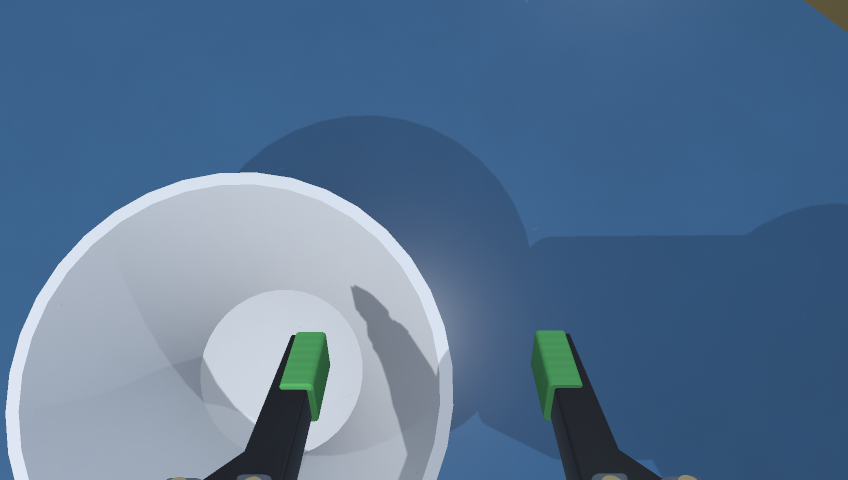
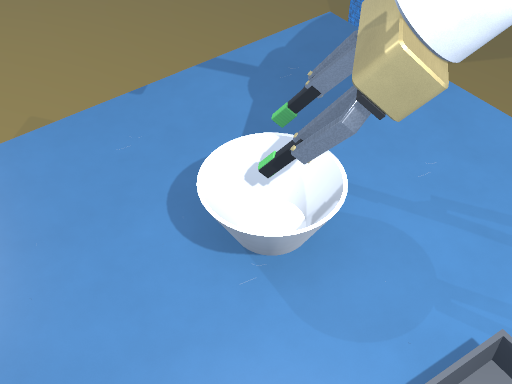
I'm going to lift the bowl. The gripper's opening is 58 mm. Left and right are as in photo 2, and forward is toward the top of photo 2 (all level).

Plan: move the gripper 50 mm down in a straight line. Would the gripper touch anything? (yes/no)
yes
